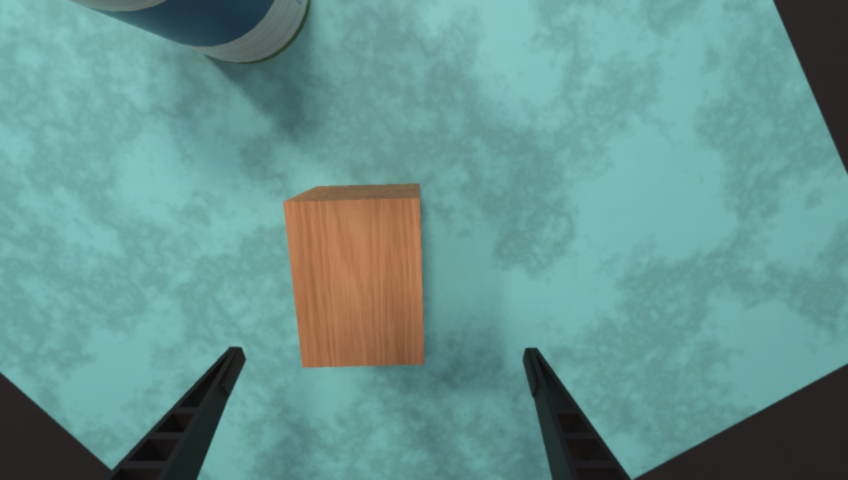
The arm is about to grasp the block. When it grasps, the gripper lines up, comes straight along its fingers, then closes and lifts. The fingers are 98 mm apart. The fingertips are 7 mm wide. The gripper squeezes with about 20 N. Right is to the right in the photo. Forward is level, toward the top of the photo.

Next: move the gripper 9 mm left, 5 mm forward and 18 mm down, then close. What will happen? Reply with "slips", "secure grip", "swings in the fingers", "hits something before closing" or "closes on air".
closes on air

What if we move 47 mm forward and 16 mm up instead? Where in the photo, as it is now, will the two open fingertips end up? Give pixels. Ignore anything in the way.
(200, 231) and (548, 234)

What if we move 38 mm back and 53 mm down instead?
(298, 364) and (492, 364)

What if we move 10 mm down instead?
(257, 338) and (518, 339)

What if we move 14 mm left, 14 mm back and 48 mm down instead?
(263, 326) and (467, 326)
